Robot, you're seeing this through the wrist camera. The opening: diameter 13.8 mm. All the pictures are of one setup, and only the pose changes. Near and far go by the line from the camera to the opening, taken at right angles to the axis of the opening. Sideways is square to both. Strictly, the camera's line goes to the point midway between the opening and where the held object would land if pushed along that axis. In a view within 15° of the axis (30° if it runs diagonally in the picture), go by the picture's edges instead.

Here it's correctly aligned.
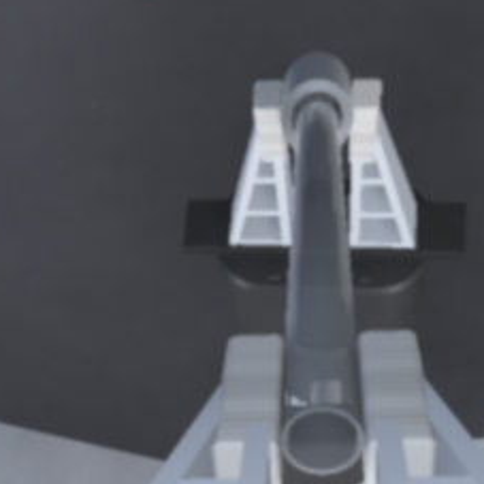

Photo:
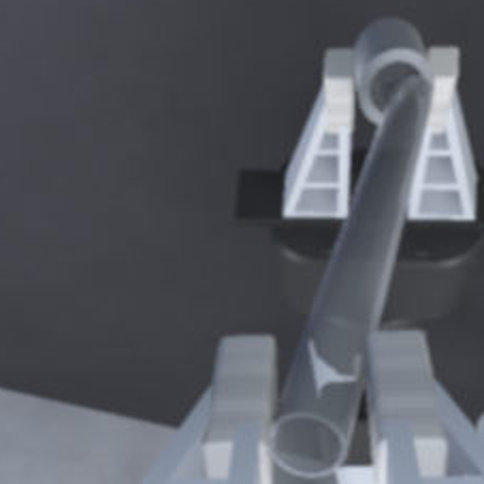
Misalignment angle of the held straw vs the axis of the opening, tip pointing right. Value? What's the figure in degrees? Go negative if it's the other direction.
10
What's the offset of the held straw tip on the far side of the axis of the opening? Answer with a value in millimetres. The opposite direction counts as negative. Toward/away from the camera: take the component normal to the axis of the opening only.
2
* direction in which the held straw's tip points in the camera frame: [0.27, -0.62, 0.74]
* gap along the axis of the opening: 4 mm

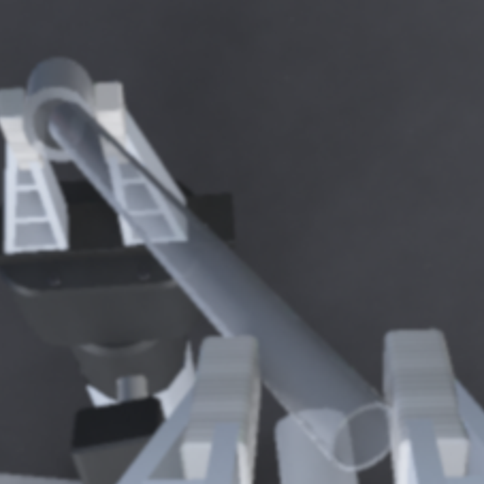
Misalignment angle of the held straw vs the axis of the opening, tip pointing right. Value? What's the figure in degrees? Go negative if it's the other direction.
-16
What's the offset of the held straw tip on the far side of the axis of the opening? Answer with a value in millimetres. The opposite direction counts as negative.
-5
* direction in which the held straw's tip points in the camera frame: [-0.39, -0.56, 0.73]
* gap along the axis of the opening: 14 mm

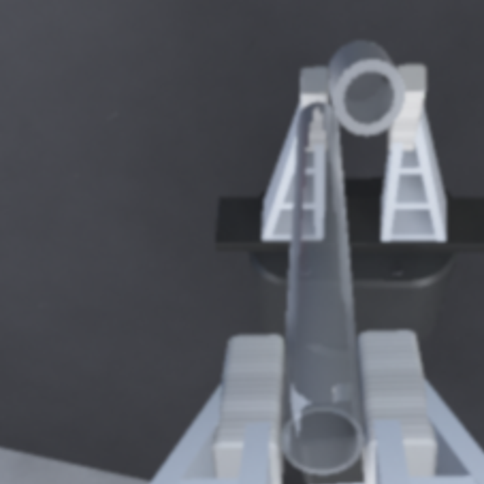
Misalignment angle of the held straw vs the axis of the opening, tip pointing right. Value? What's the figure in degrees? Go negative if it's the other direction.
2
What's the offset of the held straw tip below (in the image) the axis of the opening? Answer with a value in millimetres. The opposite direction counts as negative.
4
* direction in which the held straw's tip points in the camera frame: [0.09, -0.59, 0.80]
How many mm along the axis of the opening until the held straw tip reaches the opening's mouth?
Hard to tell when looking along the axis: probably 0 to 23 mm. A look from the side would help.

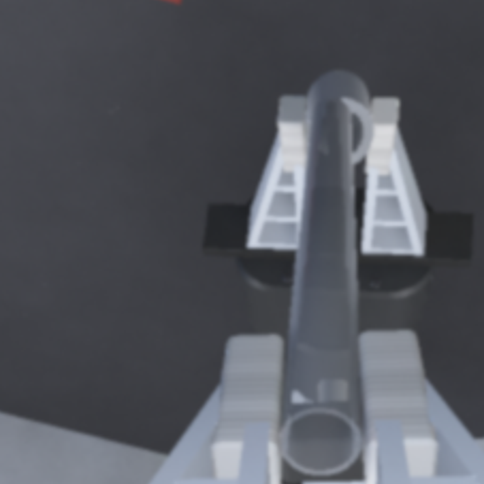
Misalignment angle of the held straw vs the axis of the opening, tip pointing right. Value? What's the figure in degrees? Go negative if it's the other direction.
1
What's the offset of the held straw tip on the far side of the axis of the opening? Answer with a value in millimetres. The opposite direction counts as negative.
-10
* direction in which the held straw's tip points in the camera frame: [0.12, -0.60, 0.79]
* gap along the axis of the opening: 19 mm

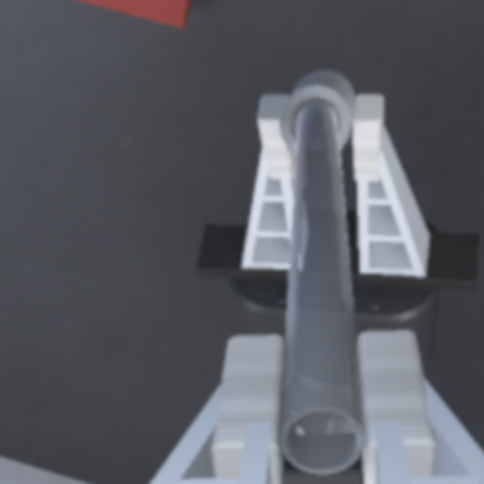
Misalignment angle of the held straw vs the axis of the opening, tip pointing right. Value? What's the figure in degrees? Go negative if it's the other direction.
-5
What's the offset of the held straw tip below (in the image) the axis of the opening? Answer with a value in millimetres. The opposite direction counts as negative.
-2
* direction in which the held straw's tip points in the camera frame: [0.09, -0.59, 0.80]
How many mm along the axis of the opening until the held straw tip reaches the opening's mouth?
Hard to tell when looking along the axis: probably 0 to 18 mm. A look from the side would help.

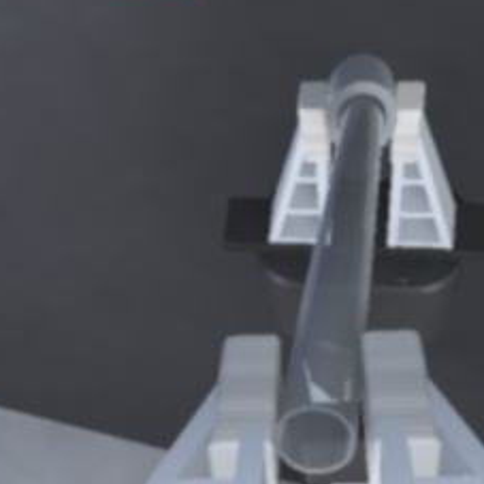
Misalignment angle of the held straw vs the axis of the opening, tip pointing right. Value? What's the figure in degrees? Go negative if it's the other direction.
3
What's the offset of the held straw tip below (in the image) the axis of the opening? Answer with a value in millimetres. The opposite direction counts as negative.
-2
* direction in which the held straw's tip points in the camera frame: [0.18, -0.59, 0.79]
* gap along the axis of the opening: 11 mm

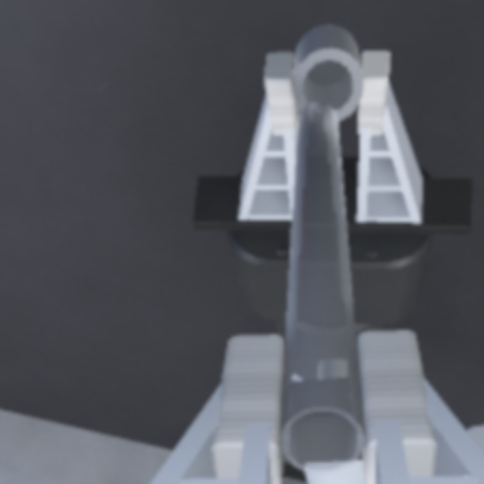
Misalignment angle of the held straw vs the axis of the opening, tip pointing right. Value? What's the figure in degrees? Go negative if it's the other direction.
0
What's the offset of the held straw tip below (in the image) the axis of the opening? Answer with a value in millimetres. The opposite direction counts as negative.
5
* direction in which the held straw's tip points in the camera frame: [0.09, -0.59, 0.80]
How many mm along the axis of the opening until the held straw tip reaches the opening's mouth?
Hard to tell when looking along the axis: probably 0 to 25 mm. A look from the side would help.
